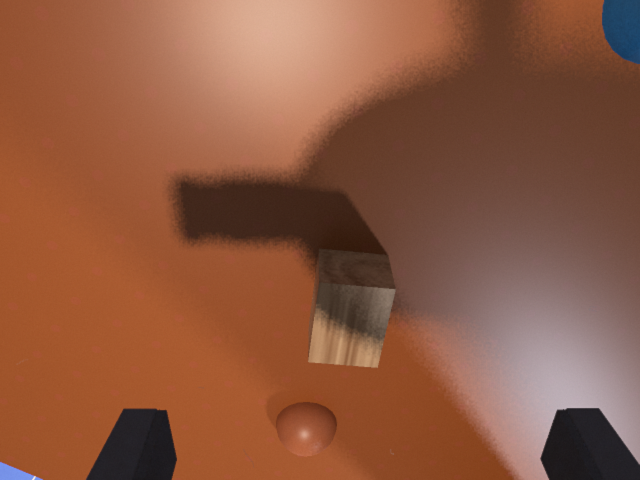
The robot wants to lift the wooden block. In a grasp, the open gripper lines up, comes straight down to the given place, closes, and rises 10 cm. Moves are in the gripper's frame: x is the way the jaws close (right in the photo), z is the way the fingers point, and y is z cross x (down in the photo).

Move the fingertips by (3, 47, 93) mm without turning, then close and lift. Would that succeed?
Yes.

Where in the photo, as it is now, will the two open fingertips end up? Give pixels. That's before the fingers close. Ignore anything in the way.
(247, 326) and (446, 326)

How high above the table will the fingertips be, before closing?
15 mm

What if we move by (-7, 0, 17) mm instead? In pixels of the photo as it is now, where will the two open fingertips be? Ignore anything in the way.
(161, 378) and (495, 378)

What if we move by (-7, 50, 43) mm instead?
(202, 428) and (448, 428)

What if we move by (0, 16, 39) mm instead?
(210, 363) and (486, 363)

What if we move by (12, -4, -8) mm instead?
(216, 452) and (619, 452)

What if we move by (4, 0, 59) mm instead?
(229, 282) and (491, 282)

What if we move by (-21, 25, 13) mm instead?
(120, 455) and (432, 454)

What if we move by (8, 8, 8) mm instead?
(215, 430) and (558, 430)
